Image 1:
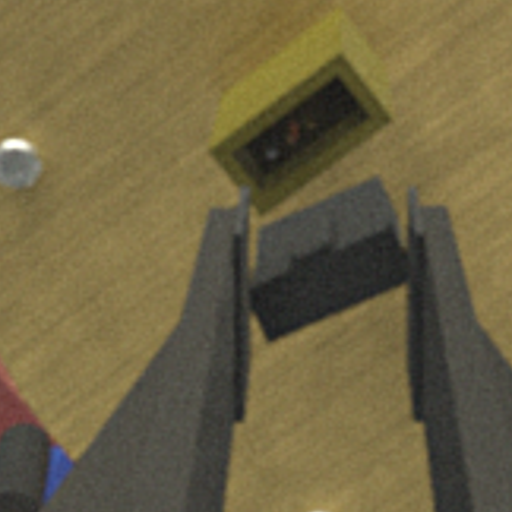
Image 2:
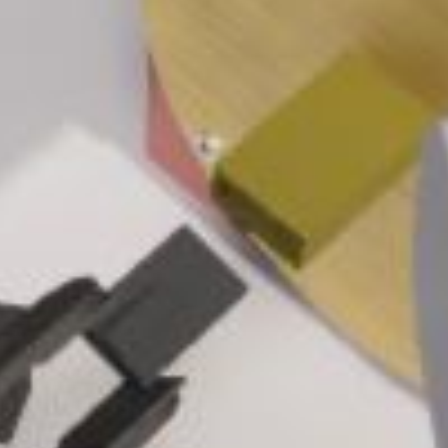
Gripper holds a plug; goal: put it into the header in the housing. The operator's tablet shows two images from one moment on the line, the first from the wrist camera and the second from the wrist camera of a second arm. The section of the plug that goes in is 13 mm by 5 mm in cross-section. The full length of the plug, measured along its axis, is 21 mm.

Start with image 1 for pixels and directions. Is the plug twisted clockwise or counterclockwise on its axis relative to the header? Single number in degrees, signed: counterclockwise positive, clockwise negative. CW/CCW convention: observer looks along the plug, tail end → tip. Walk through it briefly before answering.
Across its tip, its midline runs from (269, 249) to (389, 196)
Matched to the header, that would run from (276, 260) to (381, 184)
So it's rolled about 13° clockwise
Final answer: -13
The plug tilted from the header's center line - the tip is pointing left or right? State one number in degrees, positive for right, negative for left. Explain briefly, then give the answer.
Tip at (329, 222)
20 mm back along its center line: (329, 281)
If it were straight, that would be at (329, 281)
The difference has a component of 0.0 px right
At about 11.22 px/mm, that's 0.0 / 11.22 = 0.0 mm
Its tail end leans asin(0.0 / 20) = 0° that way
Final answer: 0
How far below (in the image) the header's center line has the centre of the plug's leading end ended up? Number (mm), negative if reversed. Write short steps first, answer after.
Tip at (329, 222), header at (300, 135)
Gap along the axis ≈ 5.2 mm
Pushed straight in, it lands at (328, 209)
Its miss has a component of 73.6 px down in the image
Scale that way ≈ 9.64 px/mm
Offset = 73.6 / 9.64 = 7.6 mm
Final answer: 7.6
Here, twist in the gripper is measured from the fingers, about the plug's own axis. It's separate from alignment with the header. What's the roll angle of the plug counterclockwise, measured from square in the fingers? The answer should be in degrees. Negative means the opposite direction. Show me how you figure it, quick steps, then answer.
Across its tip, its midline runs from (269, 249) to (389, 196)
Square in the fingers, that would run from (263, 222) to (394, 222)
So it's rolled about 24° counterclockwise
Final answer: 24
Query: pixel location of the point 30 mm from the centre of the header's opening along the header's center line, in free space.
(296, 212)
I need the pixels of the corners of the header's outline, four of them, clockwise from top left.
(230, 153), (338, 73), (371, 117), (264, 196)
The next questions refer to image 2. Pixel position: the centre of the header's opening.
(256, 218)
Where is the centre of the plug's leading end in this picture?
(214, 259)
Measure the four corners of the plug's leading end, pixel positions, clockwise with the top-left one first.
(185, 220), (251, 286), (243, 298), (179, 233)
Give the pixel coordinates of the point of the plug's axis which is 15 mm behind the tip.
(139, 326)
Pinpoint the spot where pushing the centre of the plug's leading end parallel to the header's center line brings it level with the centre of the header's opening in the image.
(240, 237)
